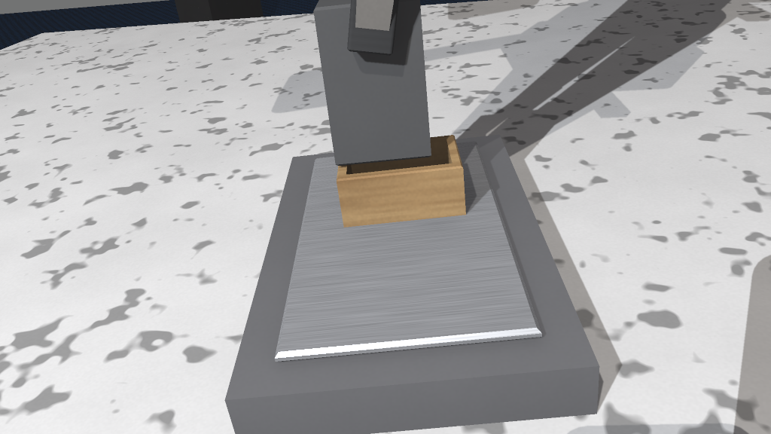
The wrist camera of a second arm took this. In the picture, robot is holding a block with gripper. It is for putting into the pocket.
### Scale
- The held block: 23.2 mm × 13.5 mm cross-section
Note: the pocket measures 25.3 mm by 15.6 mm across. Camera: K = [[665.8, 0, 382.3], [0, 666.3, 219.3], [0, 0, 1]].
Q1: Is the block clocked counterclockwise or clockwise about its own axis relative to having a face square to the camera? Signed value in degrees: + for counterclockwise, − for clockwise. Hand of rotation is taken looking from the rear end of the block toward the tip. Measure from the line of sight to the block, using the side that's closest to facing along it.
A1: -2
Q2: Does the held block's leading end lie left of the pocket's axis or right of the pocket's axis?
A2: left
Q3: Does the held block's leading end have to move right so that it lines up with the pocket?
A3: yes
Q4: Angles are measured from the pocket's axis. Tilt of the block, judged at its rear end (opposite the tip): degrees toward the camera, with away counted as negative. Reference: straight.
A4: -2°
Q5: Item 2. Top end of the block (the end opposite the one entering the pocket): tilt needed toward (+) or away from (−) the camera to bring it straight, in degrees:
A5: 2°
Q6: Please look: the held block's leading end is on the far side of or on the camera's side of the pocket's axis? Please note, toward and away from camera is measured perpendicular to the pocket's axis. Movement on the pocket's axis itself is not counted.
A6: far side
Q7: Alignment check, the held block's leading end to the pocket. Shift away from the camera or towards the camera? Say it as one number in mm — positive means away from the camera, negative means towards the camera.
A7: -2.1
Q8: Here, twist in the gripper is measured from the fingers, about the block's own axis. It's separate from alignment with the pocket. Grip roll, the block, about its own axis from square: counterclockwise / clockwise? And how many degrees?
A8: 0 deg
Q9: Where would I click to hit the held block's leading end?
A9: x=383, y=152
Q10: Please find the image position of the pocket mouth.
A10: x=398, y=155
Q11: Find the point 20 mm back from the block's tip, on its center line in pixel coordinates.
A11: x=374, y=73
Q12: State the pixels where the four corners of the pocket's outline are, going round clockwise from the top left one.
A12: x=348, y=149, x=446, y=138, x=452, y=163, x=346, y=174
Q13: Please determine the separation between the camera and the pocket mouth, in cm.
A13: 16.6 cm
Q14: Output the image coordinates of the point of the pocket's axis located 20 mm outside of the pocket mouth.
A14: x=389, y=77
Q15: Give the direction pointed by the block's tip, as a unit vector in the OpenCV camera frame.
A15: [0.10, 0.89, 0.45]
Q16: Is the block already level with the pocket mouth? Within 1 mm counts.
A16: yes
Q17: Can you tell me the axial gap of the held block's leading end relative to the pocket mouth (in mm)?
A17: 0.5 mm
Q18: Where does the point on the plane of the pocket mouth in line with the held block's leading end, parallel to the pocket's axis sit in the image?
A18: x=383, y=154
